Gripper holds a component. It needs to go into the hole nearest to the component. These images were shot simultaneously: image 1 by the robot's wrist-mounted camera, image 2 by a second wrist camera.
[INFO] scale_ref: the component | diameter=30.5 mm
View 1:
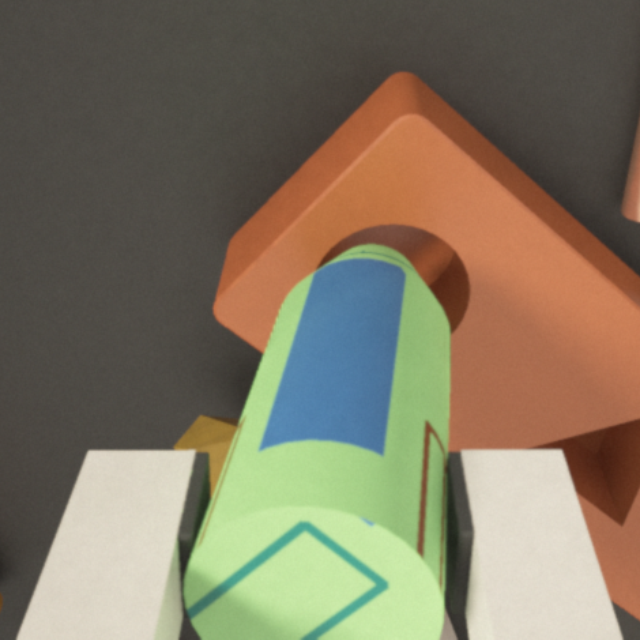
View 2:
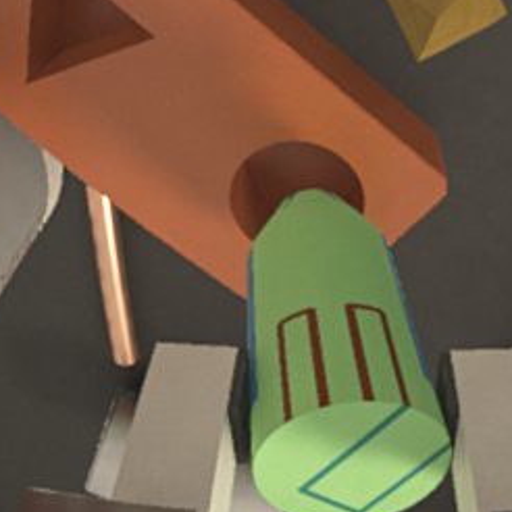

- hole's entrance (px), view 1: (390, 295)
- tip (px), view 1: (373, 283)
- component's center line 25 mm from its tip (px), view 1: (358, 363)
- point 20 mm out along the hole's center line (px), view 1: (396, 357)
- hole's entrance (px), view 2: (296, 202)
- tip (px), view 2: (312, 221)
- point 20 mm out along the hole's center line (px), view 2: (290, 251)
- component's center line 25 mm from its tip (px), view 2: (322, 287)
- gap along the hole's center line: 2.2 mm
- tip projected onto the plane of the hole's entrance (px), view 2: (312, 216)
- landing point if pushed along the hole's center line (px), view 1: (373, 277)
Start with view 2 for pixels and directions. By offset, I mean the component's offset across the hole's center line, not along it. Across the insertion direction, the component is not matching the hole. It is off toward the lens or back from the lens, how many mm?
Back from the lens, 3.5 mm.
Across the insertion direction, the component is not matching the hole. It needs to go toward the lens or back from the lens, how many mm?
Toward the lens, 3.5 mm.
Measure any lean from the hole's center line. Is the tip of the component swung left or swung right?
It's swung left.
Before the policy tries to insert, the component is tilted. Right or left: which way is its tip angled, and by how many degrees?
Left, 7 degrees
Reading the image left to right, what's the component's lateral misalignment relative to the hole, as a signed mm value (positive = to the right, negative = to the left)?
+4.0 mm
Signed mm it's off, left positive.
-4.0 mm
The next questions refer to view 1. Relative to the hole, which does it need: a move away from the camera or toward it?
away
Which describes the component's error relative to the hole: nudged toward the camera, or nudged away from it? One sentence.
It's nudged toward the camera.
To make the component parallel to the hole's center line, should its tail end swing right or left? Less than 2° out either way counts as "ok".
right
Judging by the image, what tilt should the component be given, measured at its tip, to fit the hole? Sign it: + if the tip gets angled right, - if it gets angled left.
-7°
